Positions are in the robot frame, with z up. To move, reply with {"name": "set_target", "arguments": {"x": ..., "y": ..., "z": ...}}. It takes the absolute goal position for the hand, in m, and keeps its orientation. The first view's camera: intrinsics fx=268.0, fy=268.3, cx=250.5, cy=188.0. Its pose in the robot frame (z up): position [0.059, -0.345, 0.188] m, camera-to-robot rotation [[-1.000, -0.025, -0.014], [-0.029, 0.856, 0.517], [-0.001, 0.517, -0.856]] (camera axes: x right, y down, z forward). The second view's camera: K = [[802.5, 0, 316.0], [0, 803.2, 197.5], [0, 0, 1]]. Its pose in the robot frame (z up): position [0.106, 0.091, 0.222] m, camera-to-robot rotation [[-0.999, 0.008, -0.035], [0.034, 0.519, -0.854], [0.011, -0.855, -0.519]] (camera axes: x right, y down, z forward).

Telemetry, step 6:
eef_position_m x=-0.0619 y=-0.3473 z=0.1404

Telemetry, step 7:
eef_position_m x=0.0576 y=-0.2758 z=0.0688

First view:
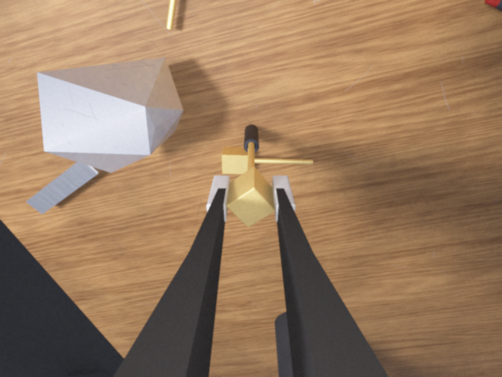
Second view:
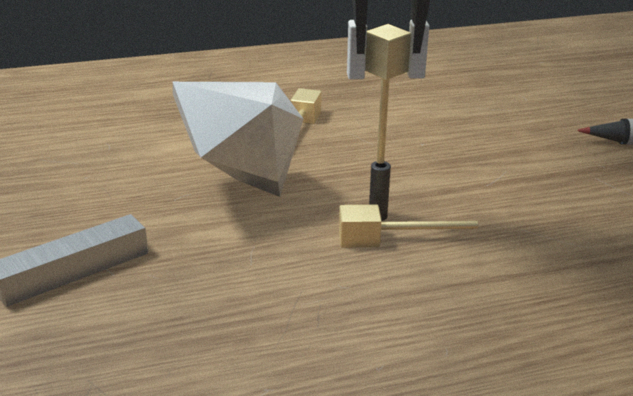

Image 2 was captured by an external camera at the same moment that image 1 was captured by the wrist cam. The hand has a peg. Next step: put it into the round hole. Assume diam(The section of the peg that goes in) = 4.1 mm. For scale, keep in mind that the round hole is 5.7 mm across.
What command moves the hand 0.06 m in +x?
{"name": "set_target", "arguments": {"x": 0.1176, "y": -0.2758, "z": 0.0688}}

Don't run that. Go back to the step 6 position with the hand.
{"name": "set_target", "arguments": {"x": -0.0619, "y": -0.3473, "z": 0.1404}}

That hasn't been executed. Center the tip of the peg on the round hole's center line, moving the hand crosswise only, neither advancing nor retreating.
{"name": "set_target", "arguments": {"x": 0.0574, "y": -0.2740, "z": 0.0688}}
